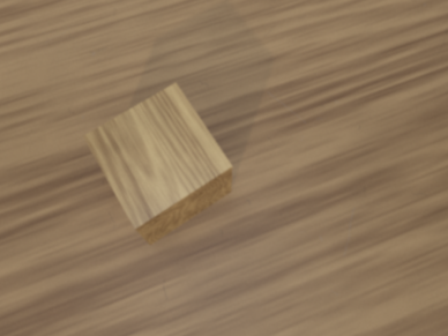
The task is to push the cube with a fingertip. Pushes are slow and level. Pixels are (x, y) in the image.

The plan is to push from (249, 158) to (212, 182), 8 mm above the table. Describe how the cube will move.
It slides, and turns clockwise by about 10° (seen from above).

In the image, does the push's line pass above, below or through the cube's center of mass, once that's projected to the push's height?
Below it

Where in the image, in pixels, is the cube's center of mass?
(162, 166)

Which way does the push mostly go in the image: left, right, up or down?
left
